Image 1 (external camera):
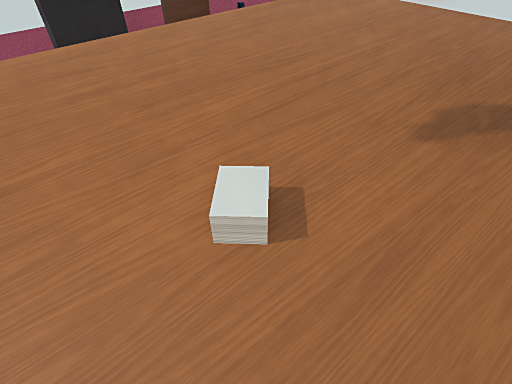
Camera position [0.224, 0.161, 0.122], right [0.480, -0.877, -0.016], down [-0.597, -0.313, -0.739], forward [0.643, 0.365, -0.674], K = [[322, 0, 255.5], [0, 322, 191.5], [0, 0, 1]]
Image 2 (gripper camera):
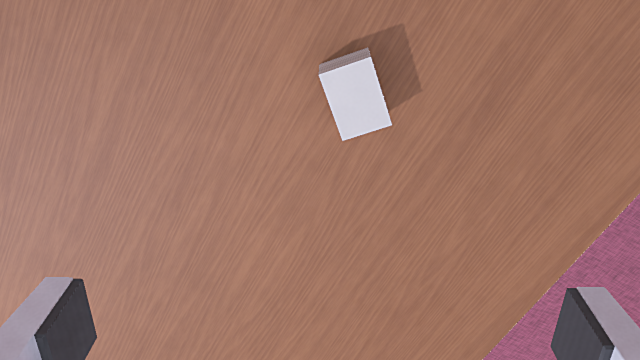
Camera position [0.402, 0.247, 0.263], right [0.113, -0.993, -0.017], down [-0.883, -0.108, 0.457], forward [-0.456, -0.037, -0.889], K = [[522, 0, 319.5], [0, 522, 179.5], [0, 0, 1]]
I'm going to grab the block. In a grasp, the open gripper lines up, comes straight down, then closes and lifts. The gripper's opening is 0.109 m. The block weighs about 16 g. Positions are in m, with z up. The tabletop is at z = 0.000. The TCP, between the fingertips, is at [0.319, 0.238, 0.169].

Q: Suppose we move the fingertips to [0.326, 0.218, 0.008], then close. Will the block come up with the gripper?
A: Yes.

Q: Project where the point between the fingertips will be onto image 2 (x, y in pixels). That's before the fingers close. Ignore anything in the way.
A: [368, 87]
